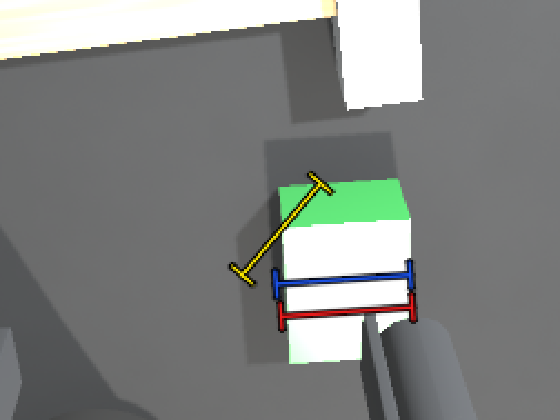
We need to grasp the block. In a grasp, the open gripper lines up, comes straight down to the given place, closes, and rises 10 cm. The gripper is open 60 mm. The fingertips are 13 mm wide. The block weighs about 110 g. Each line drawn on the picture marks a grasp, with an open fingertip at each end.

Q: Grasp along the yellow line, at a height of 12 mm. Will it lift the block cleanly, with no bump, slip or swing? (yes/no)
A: no
